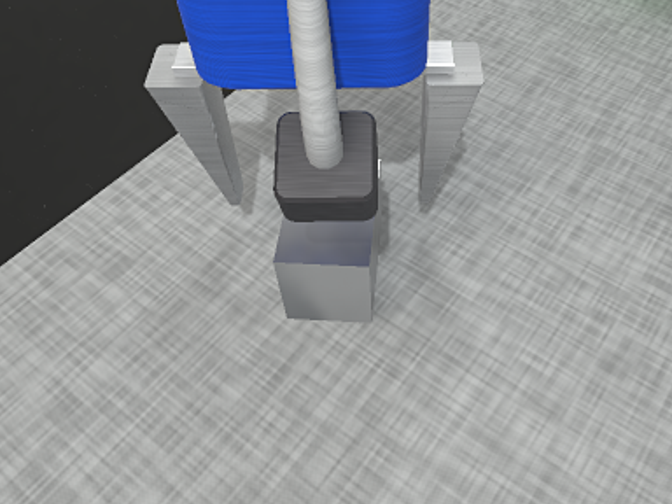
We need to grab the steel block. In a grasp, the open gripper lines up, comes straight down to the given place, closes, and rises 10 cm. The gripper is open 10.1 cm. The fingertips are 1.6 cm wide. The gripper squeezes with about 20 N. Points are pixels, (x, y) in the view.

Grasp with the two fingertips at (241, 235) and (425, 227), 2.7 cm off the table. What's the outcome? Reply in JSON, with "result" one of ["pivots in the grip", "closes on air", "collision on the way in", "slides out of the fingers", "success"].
{"result": "success"}
